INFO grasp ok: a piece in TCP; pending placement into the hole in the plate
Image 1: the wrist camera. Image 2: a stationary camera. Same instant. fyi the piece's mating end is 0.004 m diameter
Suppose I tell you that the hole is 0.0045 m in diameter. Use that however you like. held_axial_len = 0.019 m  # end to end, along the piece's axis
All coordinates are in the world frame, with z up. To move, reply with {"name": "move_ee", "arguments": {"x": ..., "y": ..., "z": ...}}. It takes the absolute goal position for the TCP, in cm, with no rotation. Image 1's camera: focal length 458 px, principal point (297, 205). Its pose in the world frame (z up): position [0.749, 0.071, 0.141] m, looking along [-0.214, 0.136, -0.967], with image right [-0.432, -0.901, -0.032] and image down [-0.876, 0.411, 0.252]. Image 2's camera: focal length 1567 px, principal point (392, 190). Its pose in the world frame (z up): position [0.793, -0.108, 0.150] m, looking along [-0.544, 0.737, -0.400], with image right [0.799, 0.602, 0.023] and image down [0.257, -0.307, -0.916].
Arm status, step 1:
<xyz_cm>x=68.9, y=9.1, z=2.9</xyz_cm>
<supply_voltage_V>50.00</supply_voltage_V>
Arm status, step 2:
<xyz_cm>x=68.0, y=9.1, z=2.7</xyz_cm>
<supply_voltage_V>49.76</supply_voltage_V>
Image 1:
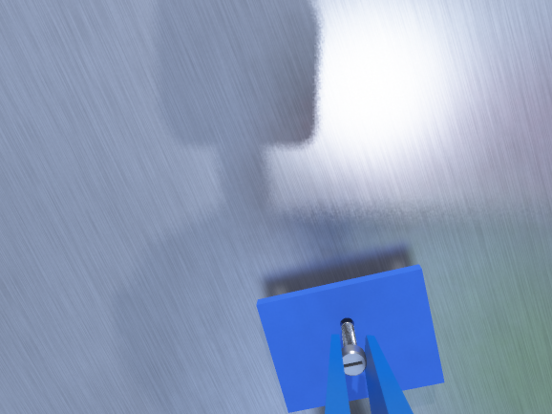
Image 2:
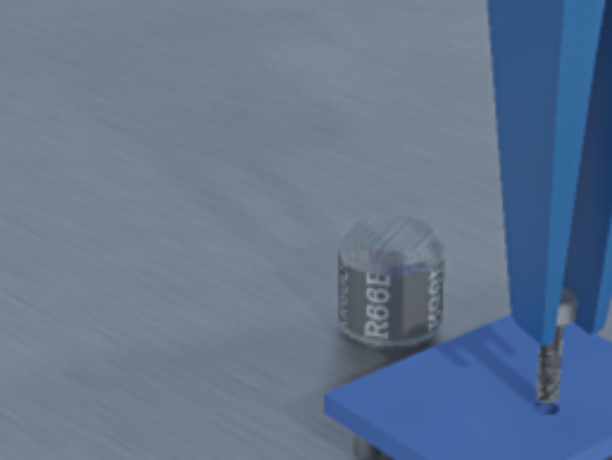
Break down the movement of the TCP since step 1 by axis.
x=-0.9, y=0.0, z=-0.2

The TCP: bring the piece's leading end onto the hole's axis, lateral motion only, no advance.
{"name": "move_ee", "arguments": {"x": 68.0, "y": 9.1, "z": 2.7}}
